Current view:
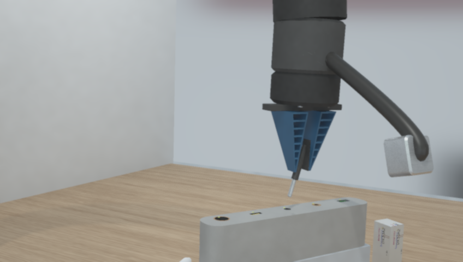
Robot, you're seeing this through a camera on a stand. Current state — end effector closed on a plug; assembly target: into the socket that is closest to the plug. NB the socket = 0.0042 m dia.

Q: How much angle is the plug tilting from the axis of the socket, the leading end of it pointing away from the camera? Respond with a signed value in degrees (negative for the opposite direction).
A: -15
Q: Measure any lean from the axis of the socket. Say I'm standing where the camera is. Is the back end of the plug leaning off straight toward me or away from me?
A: Away
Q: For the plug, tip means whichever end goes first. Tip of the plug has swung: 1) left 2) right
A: 1
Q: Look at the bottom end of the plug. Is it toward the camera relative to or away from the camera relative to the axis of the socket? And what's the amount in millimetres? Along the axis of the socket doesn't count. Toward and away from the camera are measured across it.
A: Can't tell exactly from this view: somewhere between 7.0 mm toward and 10.0 mm away. I'd look again from closer, or from another side.
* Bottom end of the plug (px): (289, 196)
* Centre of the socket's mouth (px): (287, 209)
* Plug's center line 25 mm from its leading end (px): (296, 172)
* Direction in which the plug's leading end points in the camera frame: [-0.30, 0.94, -0.13]
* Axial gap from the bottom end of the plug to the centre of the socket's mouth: 12.6 mm
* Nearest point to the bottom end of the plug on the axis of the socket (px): (287, 196)
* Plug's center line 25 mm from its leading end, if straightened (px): (290, 171)
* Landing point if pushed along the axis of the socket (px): (288, 209)
